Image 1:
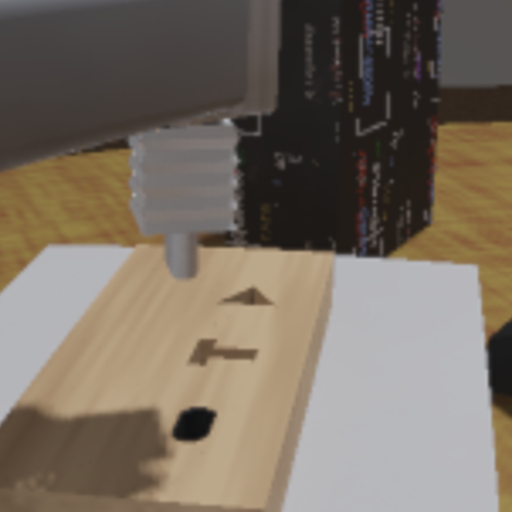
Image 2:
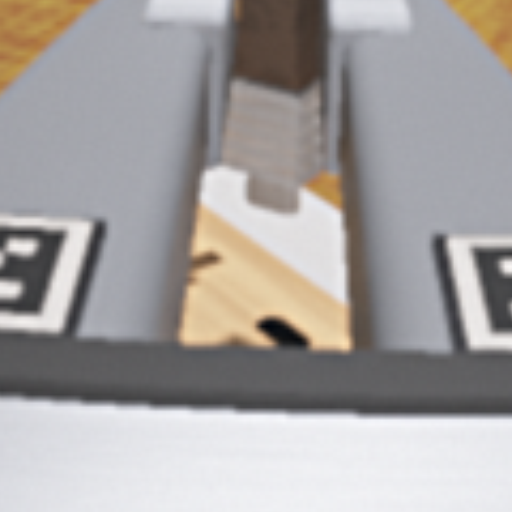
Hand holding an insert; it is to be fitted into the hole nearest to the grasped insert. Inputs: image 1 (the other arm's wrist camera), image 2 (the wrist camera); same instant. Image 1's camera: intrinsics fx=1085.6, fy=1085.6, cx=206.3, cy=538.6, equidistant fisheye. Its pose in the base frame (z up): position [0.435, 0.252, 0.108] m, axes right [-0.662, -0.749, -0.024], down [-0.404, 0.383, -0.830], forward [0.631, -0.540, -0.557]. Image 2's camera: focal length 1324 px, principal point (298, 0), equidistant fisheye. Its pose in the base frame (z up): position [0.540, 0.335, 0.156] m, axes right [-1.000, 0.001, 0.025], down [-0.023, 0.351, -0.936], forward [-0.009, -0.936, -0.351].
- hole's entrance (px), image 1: (194, 424)
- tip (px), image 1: (181, 269)
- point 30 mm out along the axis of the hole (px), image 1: (187, 222)
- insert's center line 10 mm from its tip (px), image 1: (180, 198)
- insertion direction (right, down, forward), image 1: [0.02, 0.83, 0.56]
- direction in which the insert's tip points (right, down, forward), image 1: [-0.01, 0.84, 0.55]
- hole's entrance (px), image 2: (282, 333)
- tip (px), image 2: (273, 206)
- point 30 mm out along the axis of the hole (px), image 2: (286, 164)
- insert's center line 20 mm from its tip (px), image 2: (277, 81)
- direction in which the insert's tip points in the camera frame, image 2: [-0.04, 0.95, 0.32]
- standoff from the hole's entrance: 23 mm
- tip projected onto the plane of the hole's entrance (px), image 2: (270, 332)
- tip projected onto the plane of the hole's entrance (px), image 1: (186, 419)

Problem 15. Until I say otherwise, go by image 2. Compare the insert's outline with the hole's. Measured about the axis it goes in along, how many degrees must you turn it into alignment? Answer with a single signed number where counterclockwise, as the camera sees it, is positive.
-21 degrees

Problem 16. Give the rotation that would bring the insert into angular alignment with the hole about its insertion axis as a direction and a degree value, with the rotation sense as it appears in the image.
clockwise 21 deg

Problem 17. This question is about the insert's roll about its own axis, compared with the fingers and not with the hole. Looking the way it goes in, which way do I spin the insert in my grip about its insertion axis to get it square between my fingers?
Counterclockwise

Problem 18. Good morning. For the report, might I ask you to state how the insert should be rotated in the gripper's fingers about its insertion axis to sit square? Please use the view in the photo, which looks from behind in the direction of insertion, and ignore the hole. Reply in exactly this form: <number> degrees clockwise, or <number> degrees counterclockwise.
31 degrees counterclockwise

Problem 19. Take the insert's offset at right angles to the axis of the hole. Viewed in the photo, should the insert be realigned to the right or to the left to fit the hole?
Right

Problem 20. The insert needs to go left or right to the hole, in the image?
Right

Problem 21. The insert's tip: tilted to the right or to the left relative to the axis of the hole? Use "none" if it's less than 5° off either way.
none
